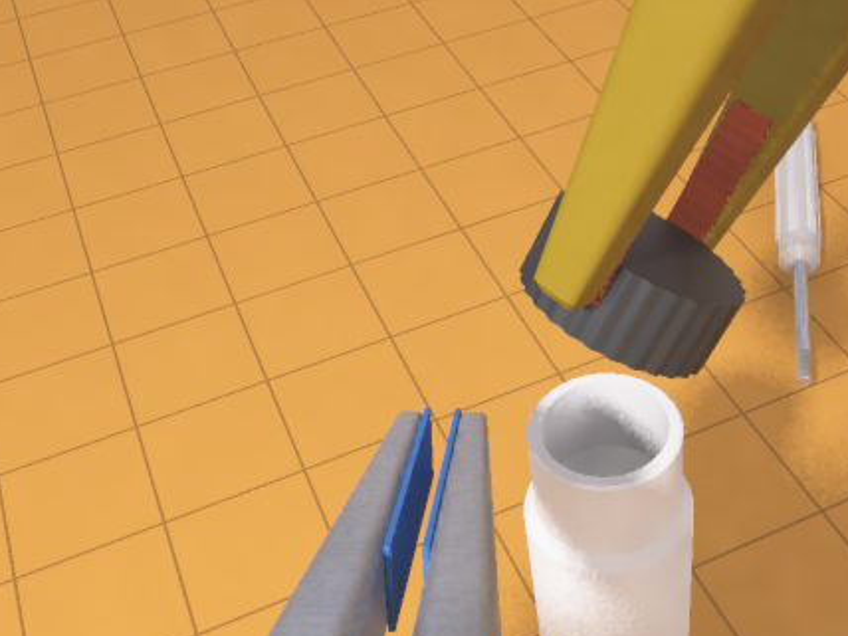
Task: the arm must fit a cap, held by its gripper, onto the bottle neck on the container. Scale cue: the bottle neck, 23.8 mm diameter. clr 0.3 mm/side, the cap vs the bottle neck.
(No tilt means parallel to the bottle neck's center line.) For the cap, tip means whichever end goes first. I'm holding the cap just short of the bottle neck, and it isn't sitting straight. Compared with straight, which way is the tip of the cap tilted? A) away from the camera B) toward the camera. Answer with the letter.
B
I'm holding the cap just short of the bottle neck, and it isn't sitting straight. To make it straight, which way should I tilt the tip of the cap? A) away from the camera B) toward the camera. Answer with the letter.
A
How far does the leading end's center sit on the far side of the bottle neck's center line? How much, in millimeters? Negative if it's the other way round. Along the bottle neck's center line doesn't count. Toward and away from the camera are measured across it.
-0.1
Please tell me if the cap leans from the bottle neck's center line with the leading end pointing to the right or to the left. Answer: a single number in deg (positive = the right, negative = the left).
-29.5
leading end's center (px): [612, 315]
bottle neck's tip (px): [605, 427]
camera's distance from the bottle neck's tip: 17.5 cm
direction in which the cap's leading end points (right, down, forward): [-0.45, 0.78, 0.43]
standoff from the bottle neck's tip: 23.0 mm
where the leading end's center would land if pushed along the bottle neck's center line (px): [616, 427]
